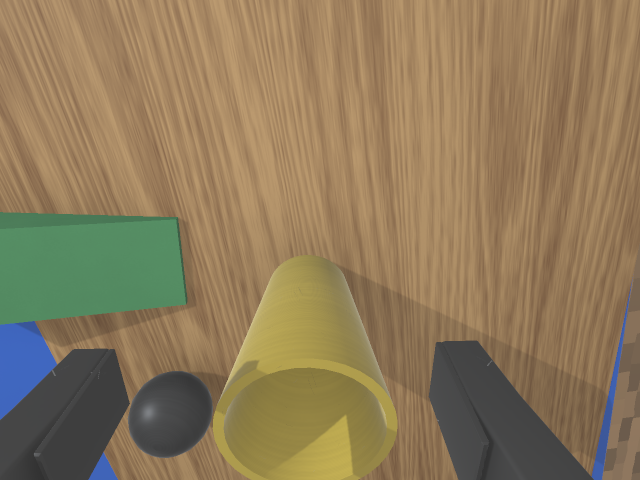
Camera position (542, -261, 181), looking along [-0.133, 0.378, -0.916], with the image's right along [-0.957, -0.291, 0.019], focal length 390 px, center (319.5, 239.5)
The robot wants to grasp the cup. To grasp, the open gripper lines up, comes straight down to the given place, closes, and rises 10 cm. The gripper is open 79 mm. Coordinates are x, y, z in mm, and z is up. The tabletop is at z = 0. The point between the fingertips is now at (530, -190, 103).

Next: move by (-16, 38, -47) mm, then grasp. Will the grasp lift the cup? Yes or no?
Yes

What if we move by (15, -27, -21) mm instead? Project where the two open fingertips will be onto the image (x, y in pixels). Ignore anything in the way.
(113, 234) and (400, 229)

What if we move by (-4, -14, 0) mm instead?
(144, 336) and (468, 329)

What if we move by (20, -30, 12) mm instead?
(2, 281) and (413, 273)
